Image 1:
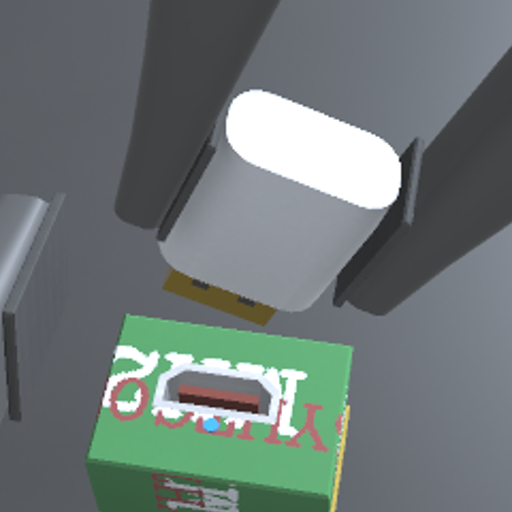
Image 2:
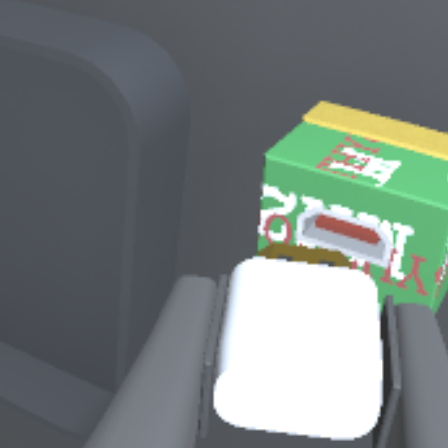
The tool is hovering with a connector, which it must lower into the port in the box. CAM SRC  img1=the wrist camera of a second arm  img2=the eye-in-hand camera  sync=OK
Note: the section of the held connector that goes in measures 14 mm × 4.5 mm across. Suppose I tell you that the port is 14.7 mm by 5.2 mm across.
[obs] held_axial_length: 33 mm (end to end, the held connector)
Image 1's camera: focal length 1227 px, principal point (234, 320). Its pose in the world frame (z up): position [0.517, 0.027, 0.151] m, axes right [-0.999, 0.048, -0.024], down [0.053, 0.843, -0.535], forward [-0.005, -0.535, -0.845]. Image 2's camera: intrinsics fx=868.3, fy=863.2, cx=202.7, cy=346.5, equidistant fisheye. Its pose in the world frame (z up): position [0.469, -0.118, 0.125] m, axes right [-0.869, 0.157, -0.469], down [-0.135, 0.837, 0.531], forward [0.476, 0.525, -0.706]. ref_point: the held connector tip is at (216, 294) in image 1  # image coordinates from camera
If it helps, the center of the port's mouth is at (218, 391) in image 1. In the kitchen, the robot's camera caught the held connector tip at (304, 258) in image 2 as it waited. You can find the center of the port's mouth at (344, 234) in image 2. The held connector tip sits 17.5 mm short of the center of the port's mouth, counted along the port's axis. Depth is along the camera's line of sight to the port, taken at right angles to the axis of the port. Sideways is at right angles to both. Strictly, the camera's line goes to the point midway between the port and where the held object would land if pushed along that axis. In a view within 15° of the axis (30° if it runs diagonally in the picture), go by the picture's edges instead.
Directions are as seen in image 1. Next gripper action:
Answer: Tilt the connector's rear end 20 degrees left and 5 degrees to the far side, pivoting on its leading end. Move the connector 0.6 mm left and 4.4 mm to the near side. Then slide it straight in.
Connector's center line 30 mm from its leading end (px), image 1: (305, 164)
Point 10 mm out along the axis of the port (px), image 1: (215, 354)
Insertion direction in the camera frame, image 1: [0.02, 0.53, 0.84]
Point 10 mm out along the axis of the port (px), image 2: (322, 261)
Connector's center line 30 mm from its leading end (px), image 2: (297, 388)
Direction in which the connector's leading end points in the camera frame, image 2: [0.12, -0.61, 0.78]
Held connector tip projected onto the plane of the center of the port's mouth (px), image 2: (344, 210)
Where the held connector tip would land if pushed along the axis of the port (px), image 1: (220, 363)
